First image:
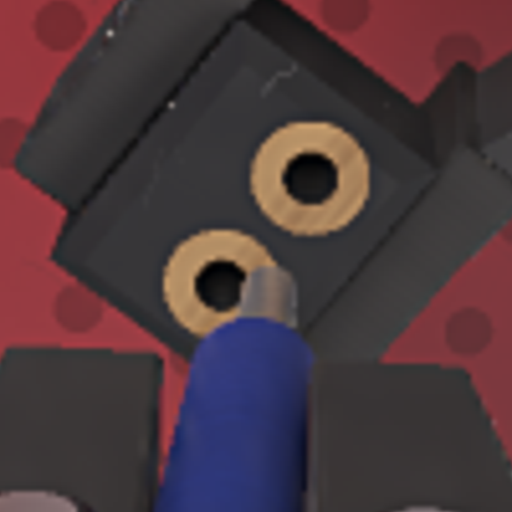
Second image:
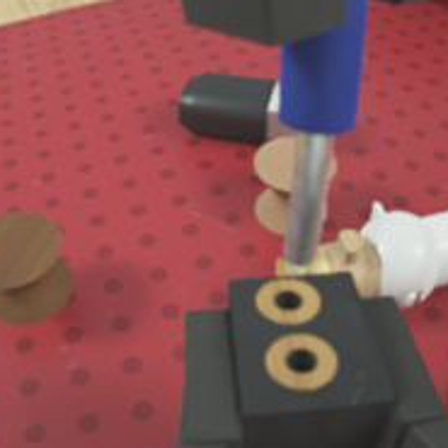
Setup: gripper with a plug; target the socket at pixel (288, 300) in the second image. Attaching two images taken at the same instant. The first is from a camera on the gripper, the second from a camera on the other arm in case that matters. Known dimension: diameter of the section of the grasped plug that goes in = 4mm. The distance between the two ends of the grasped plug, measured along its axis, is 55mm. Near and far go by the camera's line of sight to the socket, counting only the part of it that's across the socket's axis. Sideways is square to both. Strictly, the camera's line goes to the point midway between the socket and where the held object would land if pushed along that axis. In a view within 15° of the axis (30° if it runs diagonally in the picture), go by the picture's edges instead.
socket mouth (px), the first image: (222, 285)
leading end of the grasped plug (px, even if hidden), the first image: (270, 289)
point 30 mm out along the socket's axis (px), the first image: (199, 435)
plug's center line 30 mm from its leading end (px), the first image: (241, 447)
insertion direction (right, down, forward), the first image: [-0.01, -0.31, 0.95]
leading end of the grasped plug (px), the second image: (298, 259)
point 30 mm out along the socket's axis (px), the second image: (307, 96)
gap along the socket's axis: 0.0119 m
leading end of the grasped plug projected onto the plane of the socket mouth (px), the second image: (288, 329)
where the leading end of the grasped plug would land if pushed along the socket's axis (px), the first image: (274, 238)
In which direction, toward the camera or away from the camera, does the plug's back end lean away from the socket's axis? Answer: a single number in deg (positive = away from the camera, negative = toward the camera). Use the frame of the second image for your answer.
1
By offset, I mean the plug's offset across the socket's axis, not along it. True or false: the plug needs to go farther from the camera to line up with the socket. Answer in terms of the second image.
True
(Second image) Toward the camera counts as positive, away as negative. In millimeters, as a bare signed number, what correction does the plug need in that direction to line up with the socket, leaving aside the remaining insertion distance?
-5.6
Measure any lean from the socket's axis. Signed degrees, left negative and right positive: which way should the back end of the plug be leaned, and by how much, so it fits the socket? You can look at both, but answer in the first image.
+2°
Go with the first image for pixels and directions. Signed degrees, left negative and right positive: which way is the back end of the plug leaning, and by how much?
-2°
